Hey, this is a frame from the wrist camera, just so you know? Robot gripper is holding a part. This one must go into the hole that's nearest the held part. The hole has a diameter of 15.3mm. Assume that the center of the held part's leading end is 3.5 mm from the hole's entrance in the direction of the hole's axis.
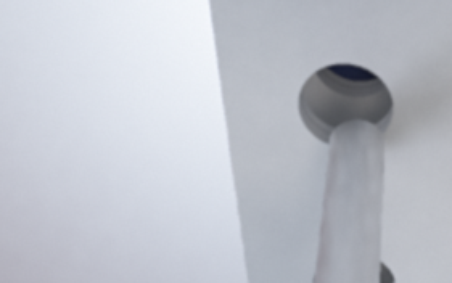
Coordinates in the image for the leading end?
[357, 143]
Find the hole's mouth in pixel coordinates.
[345, 107]
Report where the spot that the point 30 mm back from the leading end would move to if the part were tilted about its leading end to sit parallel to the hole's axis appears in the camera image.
[336, 260]
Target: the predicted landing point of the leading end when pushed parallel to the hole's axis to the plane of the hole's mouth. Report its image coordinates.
[359, 132]
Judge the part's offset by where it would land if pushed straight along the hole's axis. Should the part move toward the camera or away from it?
toward
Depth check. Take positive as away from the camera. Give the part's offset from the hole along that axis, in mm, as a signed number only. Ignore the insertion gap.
+4.1
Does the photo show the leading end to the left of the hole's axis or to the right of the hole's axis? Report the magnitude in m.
right, 0.0029 m
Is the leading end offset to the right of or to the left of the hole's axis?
right
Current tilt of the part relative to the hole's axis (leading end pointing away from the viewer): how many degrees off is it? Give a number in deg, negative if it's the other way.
-0.9
